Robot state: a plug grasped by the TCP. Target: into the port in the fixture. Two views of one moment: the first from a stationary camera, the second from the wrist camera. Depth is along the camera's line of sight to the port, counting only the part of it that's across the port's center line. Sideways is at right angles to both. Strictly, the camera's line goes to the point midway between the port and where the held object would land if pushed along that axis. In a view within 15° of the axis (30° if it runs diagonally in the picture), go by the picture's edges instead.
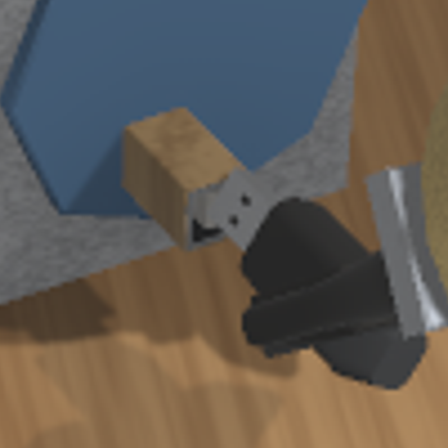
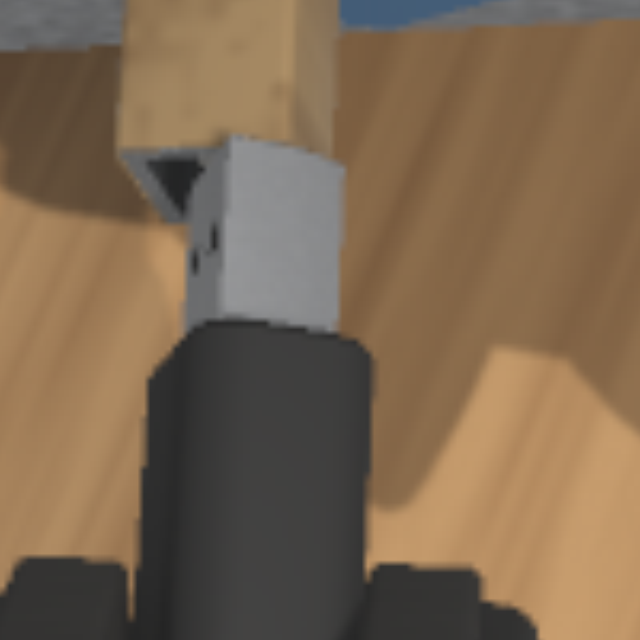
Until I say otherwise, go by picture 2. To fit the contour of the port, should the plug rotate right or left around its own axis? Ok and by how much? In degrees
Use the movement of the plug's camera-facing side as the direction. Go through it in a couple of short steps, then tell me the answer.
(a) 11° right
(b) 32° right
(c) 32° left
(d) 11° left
Across its tip, its midline runs from [210, 158] to [328, 181]
Matched to the port, that would run from [209, 172] to [330, 167]
So it's rolled about 32° right
=> c
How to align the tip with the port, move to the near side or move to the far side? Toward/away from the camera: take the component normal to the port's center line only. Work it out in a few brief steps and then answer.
Picture 2: tip at [270, 169], port at [224, 185]
Picture 1: tip at [237, 194], port at [216, 212]
Let g be the gap along the axis, d the offset away from picture 2's camera, and s the offset to the right in picture 2
s ≈ 2.6 mm
In picture 2 it looks -1.1 mm out along the axis: 0.92 g + 0.4 d = -1.1
In picture 1 it looks 4.0 mm across the axis (right is positive): -0.78 d + 0.63 s = 4.0
Solving: g = 0.1 mm, d = -3.0 mm
=> Far side
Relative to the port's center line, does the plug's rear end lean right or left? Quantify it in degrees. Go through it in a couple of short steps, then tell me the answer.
Tip at [270, 169]
20 mm back along its center line: [252, 495]
If it were straight, that would be at [252, 495]
The difference has a component of 0.0 px left
At about 17.68 px/mm, that's 0.0 / 17.68 = 0.0 mm
Its rear end leans asin(0.0 / 20) = 0° that way
=> 0°
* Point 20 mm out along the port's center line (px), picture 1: [289, 288]
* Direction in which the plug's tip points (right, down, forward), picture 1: [-0.49, -0.60, 0.63]
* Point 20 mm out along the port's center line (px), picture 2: [205, 505]
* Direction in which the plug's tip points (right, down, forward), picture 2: [0.03, -0.97, 0.25]
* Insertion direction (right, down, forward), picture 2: [0.03, -0.97, 0.25]
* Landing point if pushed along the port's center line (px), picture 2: [270, 167]
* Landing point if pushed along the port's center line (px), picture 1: [237, 193]
